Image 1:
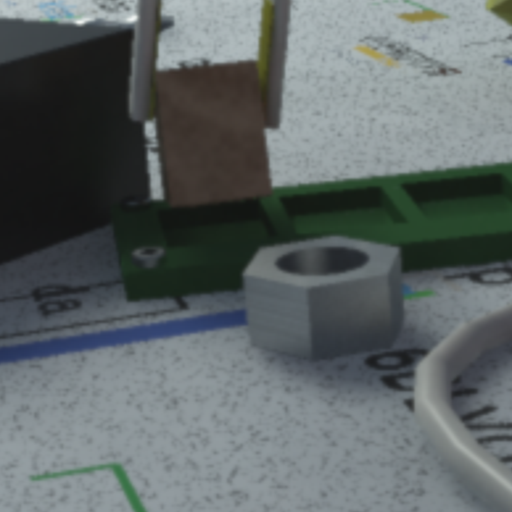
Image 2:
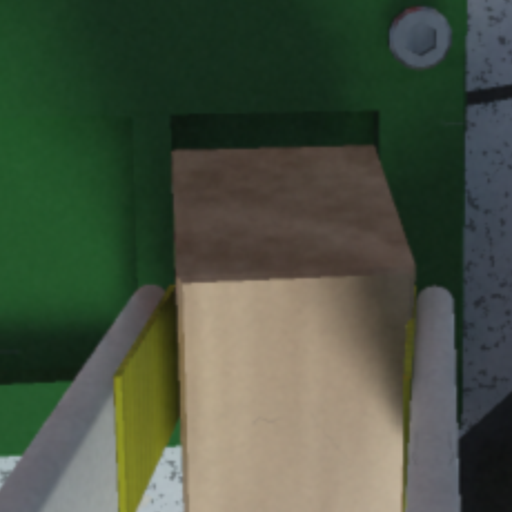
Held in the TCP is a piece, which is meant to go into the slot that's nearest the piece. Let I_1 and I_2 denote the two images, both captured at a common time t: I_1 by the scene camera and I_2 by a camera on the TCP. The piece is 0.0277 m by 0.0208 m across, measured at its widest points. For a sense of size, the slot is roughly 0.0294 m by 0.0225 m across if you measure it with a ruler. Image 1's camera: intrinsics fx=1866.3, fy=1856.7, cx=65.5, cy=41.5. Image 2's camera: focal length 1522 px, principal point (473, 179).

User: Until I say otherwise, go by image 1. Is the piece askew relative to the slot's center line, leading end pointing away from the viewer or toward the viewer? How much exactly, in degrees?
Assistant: 12° toward
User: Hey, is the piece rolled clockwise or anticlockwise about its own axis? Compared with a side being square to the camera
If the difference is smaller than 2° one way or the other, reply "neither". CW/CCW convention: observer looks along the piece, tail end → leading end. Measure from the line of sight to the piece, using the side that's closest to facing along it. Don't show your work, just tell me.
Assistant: anticlockwise
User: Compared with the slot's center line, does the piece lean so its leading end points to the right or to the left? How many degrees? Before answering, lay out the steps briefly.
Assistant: Leading end at (216, 199)
20 mm back along its center line: (205, 104)
If it were straight, that would be at (208, 107)
The difference has a component of 2.5 px to the left
At about 4.79 px/mm, that's 2.5 / 4.79 = 0.5 mm
Its tail end leans asin(0.5 / 20) = 1° that way, so its leading end points to the right
So: 1° right
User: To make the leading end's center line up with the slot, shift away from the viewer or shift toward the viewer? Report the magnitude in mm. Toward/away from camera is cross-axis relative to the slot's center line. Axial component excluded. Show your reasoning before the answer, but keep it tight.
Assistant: Image 1: leading end at (216, 199), slot at (215, 222)
Image 2: leading end at (273, 264), slot at (278, 243)
Let g be the gap along the axis, d the offset away from image 1's camera, and s the offset to the right in image 1
s ≈ 0.7 mm
In image 1 it looks 4.9 mm out along the axis: 0.96 g + 0.28 d = 4.9
In image 2 it looks 2.0 mm out along the axis: 0.26 g + 0.92 d - 0.31 s = 2.0
Solving: g = 4.8 mm, d = 1.1 mm
So: 1.1 mm toward
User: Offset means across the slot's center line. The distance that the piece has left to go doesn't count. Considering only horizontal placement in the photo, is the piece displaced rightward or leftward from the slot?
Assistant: It's displaced rightward.
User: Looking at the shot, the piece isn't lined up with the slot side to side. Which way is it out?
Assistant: Right
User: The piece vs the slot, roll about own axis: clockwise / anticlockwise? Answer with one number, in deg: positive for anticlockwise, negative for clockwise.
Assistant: 0
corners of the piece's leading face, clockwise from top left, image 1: (165, 201), (256, 190), (270, 196), (173, 208)
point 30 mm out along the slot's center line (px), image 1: (202, 83)
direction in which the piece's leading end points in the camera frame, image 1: [0.11, 0.99, -0.03]
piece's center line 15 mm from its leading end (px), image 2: (285, 334)
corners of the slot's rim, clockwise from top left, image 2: (170, 114), (379, 110), (379, 365), (178, 376)
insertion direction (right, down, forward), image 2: [-0.19, -0.21, 0.96]
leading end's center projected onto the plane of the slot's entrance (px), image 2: (271, 253)
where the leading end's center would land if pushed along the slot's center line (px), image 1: (218, 220)
